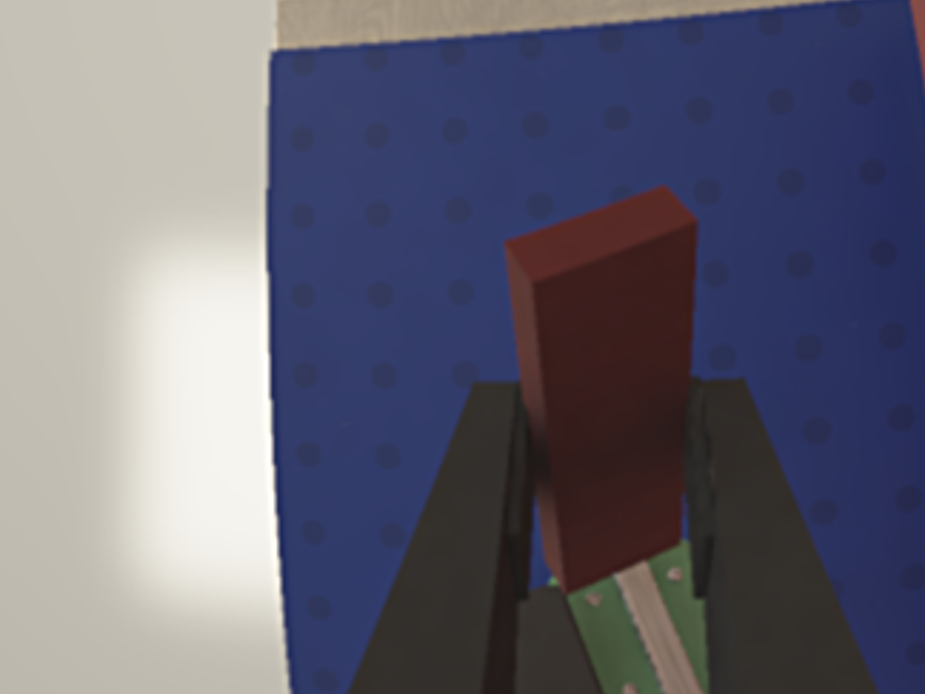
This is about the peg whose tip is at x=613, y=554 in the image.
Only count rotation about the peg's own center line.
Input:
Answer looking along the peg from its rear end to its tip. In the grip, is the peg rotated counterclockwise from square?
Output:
yes
